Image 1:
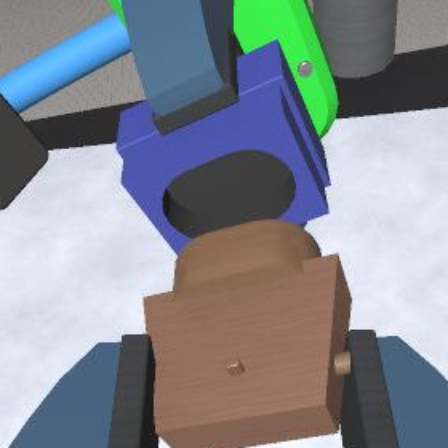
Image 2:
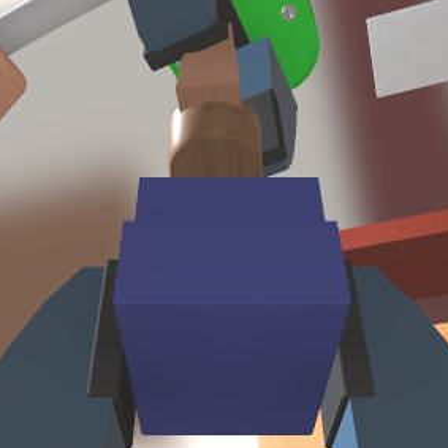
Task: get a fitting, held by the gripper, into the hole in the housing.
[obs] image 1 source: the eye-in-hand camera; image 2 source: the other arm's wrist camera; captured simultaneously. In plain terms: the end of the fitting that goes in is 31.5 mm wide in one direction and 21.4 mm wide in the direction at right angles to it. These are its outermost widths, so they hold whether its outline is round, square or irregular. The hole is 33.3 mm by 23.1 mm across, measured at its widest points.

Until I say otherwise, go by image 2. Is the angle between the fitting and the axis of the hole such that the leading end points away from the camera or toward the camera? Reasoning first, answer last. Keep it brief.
Leading end at (217, 186)
30 mm back along its center line: (216, 103)
If it were straight, that would be at (216, 107)
The difference has a component of 4.9 px toward the camera
At about 3.25 px/mm, that's 4.9 / 3.25 = 1.5 mm
Its rear end leans asin(1.5 / 30) = 3° that way, so its leading end points away from the camera
Answer: away

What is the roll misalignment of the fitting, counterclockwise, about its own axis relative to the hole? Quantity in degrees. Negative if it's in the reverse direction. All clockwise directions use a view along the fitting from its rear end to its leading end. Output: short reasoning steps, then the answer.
Across its leading end, its midline runs from (173, 190) to (261, 183)
Matched to the hole, that would run from (173, 186) to (261, 186)
So it's rolled about 6° clockwise
Answer: -6

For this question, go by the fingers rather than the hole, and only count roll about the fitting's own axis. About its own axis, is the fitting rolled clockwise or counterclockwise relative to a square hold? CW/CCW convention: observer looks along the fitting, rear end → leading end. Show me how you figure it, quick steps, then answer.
Across its leading end, its midline runs from (173, 190) to (261, 183)
Square in the fingers, that would run from (178, 199) to (258, 173)
So it's rolled about 19° counterclockwise
Answer: counterclockwise

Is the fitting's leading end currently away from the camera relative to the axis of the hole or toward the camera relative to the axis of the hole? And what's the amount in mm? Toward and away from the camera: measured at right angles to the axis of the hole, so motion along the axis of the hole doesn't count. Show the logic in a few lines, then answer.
Image 2: leading end at (217, 186), hole at (227, 255)
Image 1: leading end at (247, 260), hole at (228, 198)
Let g be the gap along the axis, d the offset away from image 2's camera, and s the offset to the right in image 2
s ≈ -2.0 mm
In image 2 it looks 15.7 mm out along the axis: 0.76 g - 0.65 d - 0.01 s = 15.7
In image 1 it looks 3.6 mm across the axis (right is positive): 0.92 d + 0.4 s = 3.6
Solving: g = 24.7 mm, d = 4.8 mm
Answer: away, 4.8 mm
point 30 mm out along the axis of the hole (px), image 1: (232, 290)
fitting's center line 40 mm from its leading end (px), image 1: (247, 426)
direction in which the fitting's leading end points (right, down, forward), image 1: [0.00, -0.81, 0.58]
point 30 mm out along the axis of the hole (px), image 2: (225, 155)
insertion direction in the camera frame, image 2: [0.00, 0.78, -0.63]
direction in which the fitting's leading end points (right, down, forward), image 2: [0.00, 0.81, -0.59]
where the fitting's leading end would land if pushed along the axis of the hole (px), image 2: (217, 270)
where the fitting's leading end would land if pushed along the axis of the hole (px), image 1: (243, 185)

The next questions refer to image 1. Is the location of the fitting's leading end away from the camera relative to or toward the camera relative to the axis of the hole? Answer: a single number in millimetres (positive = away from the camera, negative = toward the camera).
-3.6

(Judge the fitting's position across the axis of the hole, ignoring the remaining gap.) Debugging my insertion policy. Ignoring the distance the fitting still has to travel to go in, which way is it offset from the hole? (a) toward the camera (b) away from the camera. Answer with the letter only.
a
